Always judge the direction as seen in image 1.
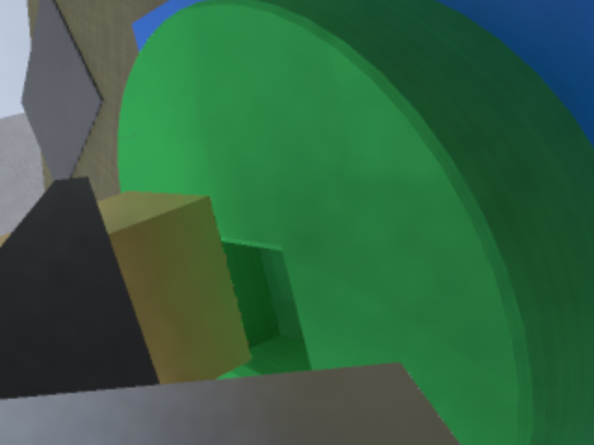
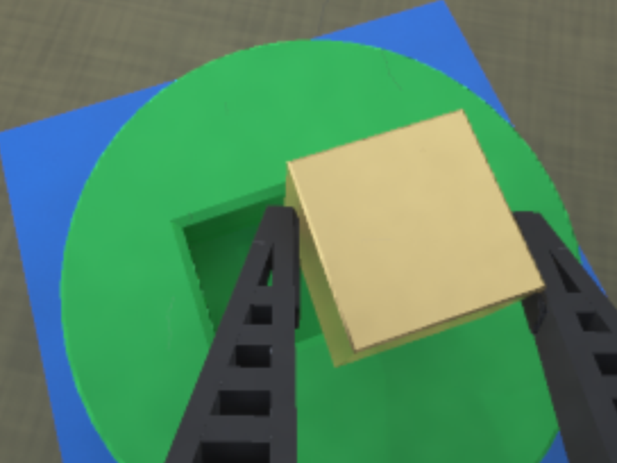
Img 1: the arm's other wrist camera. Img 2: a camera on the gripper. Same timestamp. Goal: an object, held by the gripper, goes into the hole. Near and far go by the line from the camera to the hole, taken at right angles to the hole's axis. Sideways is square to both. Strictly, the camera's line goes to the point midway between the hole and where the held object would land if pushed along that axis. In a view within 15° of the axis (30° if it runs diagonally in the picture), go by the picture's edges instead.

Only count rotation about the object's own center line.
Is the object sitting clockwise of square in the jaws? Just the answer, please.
No
